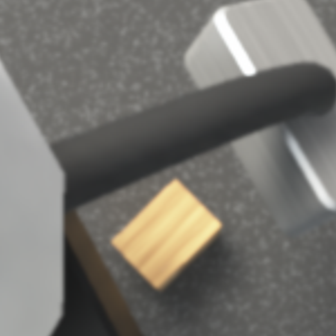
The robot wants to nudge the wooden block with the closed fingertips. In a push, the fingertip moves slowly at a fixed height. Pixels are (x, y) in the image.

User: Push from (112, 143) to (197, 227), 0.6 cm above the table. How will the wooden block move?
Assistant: It slides, and turns clockwise by about 60° (seen from above).
